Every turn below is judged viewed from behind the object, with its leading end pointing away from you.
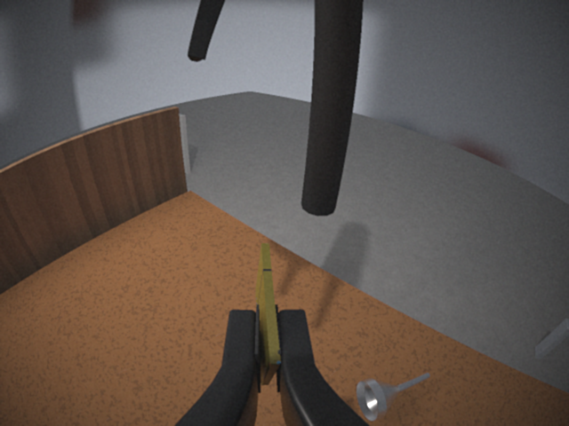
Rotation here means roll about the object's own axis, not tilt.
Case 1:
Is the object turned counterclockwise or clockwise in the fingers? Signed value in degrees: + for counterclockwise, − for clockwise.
-6
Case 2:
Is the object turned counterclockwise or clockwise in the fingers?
clockwise
